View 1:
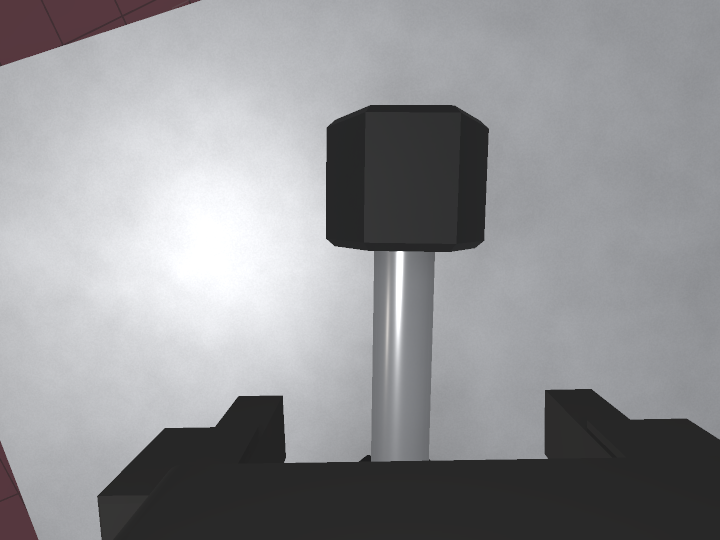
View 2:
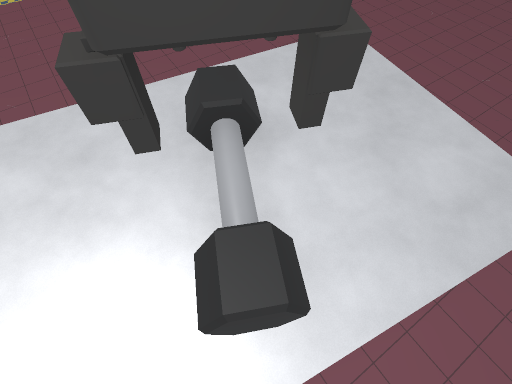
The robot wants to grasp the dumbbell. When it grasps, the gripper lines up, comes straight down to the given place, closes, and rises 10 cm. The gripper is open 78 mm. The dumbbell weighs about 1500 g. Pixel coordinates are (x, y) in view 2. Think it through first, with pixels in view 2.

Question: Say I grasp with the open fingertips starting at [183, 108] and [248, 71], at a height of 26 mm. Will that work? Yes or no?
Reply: Way in: a finger hits the dumbbell at [188, 107].
Answer: No
